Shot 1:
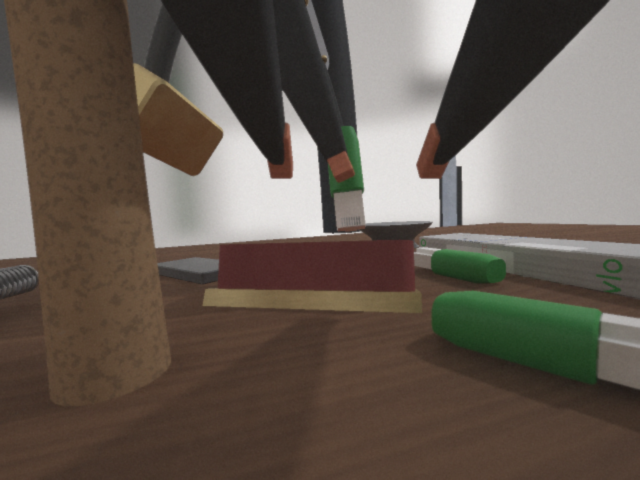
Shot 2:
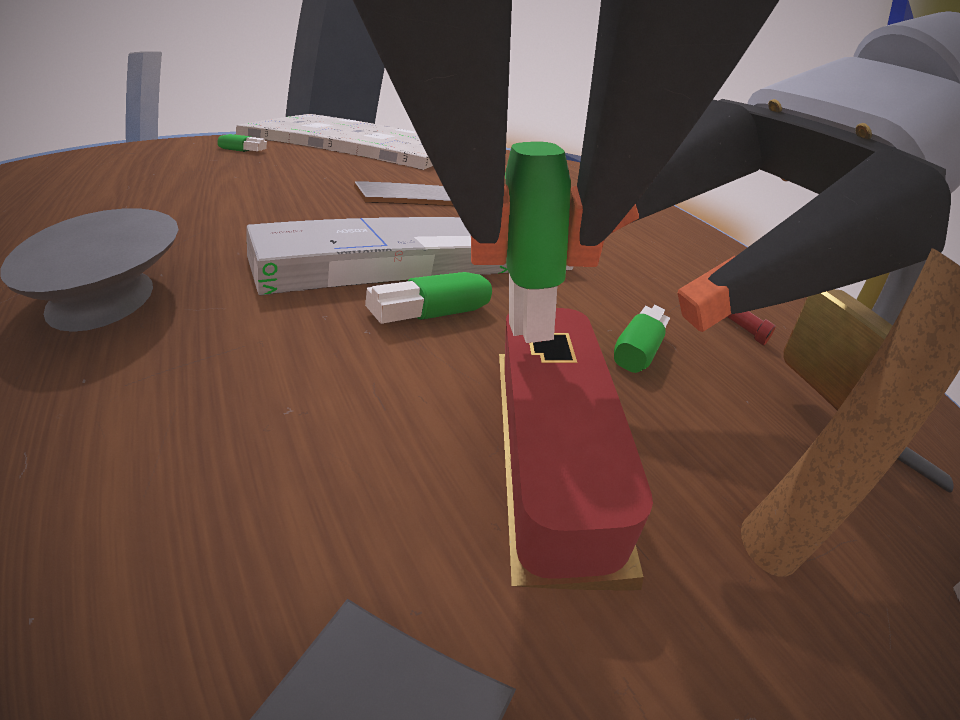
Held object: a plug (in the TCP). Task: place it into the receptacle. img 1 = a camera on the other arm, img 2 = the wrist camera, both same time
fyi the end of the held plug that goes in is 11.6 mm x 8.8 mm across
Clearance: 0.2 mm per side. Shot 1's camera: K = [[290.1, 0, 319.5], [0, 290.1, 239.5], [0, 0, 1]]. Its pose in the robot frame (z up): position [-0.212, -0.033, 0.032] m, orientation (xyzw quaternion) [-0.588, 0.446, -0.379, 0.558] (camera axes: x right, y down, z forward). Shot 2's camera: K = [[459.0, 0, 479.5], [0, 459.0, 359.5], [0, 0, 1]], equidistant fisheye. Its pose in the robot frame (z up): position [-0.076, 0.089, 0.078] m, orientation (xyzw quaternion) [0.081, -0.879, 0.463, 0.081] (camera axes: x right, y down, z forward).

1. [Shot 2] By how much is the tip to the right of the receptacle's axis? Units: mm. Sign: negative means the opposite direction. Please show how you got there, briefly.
Tip at [533, 327], receptacle at [555, 347]
Gap along the axis ≈ 7.3 mm
Pushed straight in, it lands at [531, 352]
Its miss has a component of 23.3 px to the left
Scale that way ≈ 3.94 px/mm
Offset = 23.3 / 3.94 = 5.9 mm
Final answer: -5.9

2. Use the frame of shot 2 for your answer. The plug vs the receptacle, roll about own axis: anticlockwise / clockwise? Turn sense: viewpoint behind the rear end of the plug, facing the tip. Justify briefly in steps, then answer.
Across its tip, its midline runs from [515, 329] to [551, 325]
Matched to the receptacle, that would run from [515, 328] to [551, 327]
So it's rolled about 9° anticlockwise
Final answer: anticlockwise

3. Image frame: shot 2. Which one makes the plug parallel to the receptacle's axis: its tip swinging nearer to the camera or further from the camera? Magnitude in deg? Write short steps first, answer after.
Tip at [533, 327]
30 mm back along its center line: [536, 211]
If it were straight, that would be at [541, 206]
The difference has a component of 4.0 px nearer to the camera
At about 1.29 px/mm, that's 4.0 / 1.29 = 3.1 mm
Its rear end leans asin(3.1 / 30) = 6° that way, so its tip points further from the camera
Final answer: nearer, 6 deg

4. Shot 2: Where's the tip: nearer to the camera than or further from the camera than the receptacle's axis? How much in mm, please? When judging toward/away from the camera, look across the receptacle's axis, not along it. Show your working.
Shot 2: tip at [533, 327], receptacle at [555, 347]
Shot 1: tip at [351, 228], receptacle at [355, 244]
Let g be the gap along the axis, d the offset away from shot 2's camera, and s the offset to the right in shot 2
s ≈ -5.9 mm
In shot 2 it looks 4.1 mm out along the axis: 0.84 g + 0.54 d + 0.02 s = 4.1
In shot 1 it looks -1.7 mm across the axis (right is positive): 0.96 d - 0.3 s = -1.7
Solving: g = 7.3 mm, d = -3.6 mm
Final answer: nearer, 3.6 mm

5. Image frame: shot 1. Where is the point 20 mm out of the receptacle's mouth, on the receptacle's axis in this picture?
[354, 194]

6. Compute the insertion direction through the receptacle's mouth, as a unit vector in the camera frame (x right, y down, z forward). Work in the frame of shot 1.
[0.00, 0.99, -0.12]

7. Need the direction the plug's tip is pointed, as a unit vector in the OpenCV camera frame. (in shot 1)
[0.08, 0.98, -0.19]

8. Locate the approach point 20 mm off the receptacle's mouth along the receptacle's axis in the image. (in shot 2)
[562, 275]

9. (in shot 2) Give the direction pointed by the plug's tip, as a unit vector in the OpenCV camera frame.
[0.04, 0.76, 0.65]

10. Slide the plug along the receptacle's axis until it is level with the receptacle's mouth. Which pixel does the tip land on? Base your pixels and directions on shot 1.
[351, 246]
